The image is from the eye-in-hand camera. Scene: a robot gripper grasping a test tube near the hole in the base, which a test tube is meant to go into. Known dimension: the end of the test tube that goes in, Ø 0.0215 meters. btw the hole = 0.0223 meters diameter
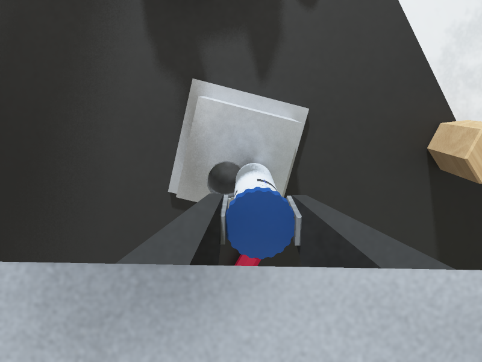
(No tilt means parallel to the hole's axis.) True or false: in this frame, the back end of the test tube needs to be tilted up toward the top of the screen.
False
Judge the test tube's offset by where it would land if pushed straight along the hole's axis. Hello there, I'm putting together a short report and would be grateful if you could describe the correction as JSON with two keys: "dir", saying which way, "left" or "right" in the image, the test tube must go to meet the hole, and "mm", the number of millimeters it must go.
{"dir": "left", "mm": 16.4}
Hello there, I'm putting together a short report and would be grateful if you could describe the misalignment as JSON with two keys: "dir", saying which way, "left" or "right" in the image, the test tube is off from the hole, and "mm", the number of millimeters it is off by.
{"dir": "right", "mm": 16.4}
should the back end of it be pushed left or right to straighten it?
right
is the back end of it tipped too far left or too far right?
left
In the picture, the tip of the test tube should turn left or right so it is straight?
left
